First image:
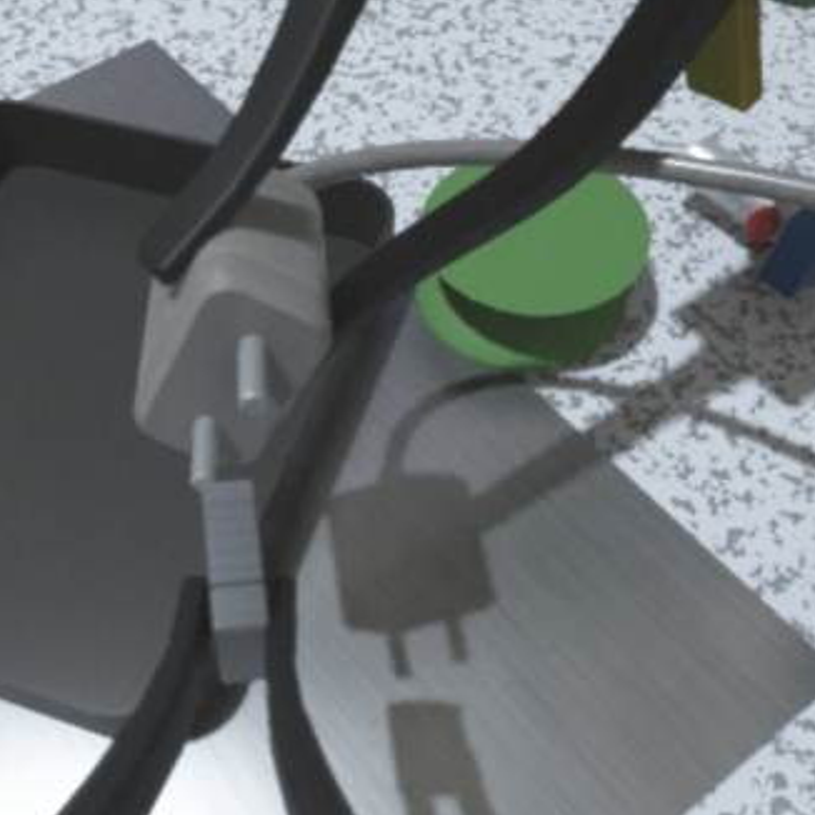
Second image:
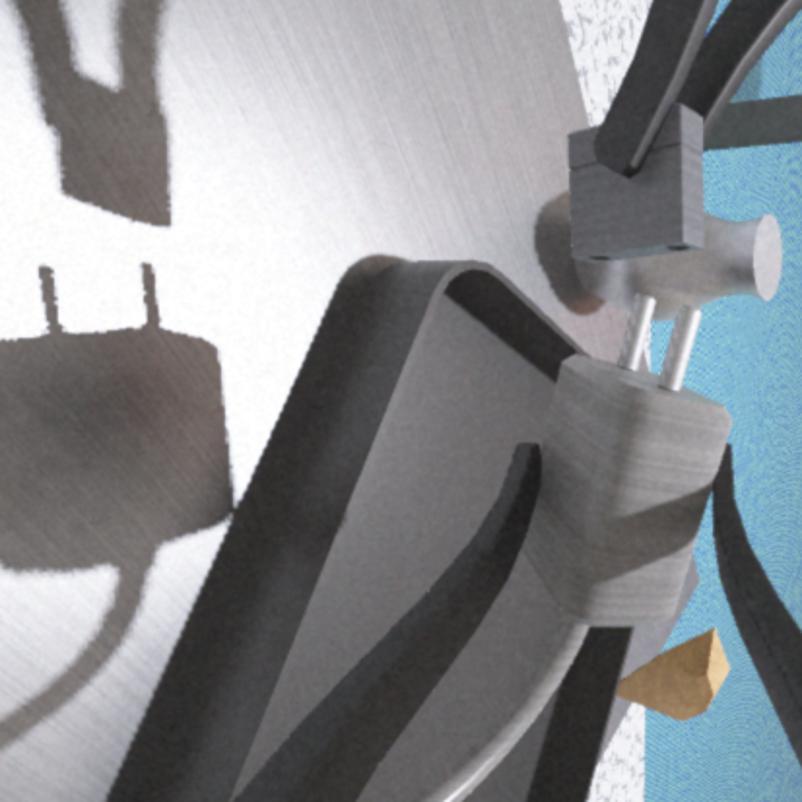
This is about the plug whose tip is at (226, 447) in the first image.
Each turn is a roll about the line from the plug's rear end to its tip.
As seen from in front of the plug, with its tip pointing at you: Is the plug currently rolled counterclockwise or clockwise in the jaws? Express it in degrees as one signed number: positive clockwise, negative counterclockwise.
-31

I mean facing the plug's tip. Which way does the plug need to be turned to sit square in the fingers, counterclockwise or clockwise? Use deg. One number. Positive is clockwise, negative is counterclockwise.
31

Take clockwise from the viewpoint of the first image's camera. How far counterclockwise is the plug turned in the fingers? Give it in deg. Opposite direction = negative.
31

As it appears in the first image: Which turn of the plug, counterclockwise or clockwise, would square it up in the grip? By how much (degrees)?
Clockwise, 31°
